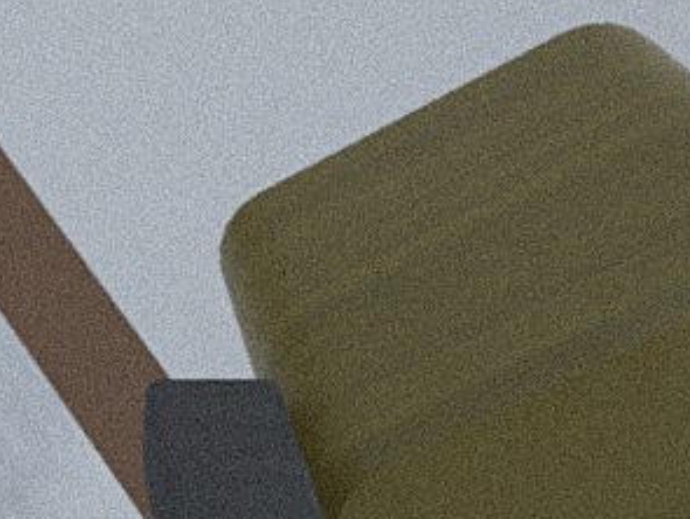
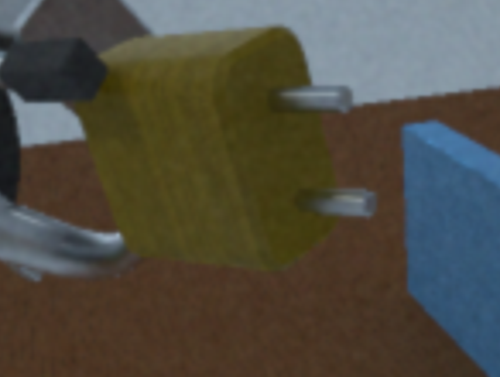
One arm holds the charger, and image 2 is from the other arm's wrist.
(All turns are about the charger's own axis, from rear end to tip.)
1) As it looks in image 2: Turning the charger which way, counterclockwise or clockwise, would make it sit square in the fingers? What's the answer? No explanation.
counterclockwise
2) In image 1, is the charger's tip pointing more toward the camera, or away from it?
away
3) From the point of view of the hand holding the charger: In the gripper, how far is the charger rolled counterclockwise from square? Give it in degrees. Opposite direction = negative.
30.6
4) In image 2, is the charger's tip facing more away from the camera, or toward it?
toward
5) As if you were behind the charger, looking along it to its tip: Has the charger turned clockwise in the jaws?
no
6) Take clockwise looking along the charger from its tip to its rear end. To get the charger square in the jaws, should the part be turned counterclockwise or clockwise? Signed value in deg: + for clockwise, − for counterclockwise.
-30.6
